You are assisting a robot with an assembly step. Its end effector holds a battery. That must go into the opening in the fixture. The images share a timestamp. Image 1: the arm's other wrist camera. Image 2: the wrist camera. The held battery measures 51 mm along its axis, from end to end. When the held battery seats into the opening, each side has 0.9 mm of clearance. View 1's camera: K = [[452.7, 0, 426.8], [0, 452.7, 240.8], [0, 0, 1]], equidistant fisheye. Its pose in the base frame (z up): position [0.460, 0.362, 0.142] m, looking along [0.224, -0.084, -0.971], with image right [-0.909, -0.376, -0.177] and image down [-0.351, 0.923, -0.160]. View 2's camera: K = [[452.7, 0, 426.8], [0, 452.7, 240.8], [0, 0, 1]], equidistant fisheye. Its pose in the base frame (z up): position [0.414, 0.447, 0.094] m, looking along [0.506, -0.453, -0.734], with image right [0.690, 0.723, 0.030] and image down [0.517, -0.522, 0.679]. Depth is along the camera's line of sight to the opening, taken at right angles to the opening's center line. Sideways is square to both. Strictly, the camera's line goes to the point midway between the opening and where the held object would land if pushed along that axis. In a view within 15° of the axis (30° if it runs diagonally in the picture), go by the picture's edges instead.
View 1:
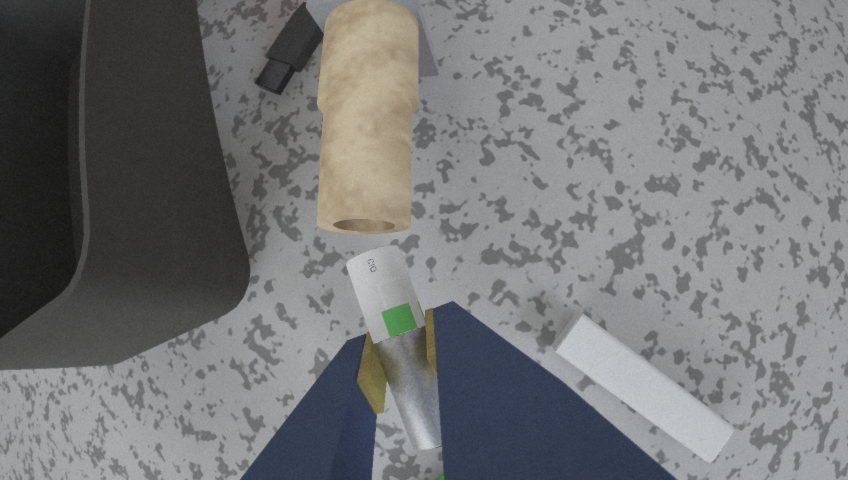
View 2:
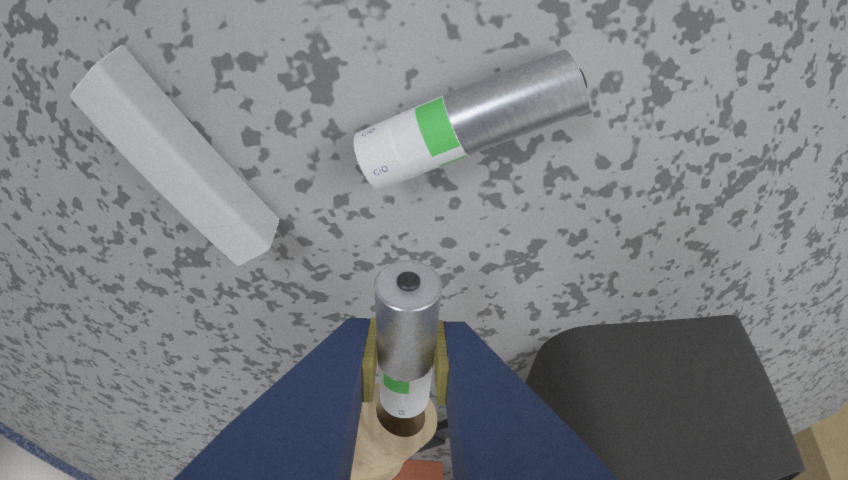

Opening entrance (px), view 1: [364, 225]
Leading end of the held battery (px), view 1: [372, 255]
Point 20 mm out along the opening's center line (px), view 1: [363, 304]
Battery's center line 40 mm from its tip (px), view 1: [426, 403]
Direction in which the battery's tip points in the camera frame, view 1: [-0.35, -0.91, 0.21]
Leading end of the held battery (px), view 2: [404, 397]
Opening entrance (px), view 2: [401, 413]
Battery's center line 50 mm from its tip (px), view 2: [408, 283]
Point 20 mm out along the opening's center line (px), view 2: [427, 383]
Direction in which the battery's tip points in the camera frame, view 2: [-0.06, 0.74, 0.67]
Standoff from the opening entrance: 7 mm
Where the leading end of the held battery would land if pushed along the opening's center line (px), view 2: [395, 407]
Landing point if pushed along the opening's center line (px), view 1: [372, 226]
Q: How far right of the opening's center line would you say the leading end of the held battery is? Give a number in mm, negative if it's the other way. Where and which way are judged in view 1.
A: 2
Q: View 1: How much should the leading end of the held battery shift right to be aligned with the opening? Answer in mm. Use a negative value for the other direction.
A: -2
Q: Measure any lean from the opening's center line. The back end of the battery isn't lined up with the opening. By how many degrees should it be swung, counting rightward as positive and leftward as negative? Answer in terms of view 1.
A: -19°
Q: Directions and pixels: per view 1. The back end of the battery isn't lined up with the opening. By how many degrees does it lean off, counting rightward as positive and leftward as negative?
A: +19°
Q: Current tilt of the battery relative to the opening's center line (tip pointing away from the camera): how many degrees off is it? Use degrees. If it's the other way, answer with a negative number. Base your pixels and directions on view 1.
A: 6
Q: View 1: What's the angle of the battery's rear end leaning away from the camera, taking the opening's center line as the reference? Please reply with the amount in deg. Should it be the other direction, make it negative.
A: -6
